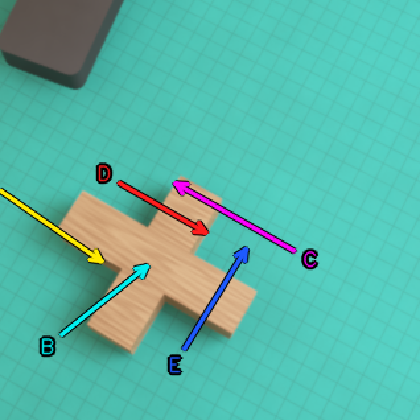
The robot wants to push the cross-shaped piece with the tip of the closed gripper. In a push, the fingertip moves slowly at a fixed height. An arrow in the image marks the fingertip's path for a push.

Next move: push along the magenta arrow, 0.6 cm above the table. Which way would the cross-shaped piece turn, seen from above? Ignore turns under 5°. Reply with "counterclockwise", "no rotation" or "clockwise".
counterclockwise
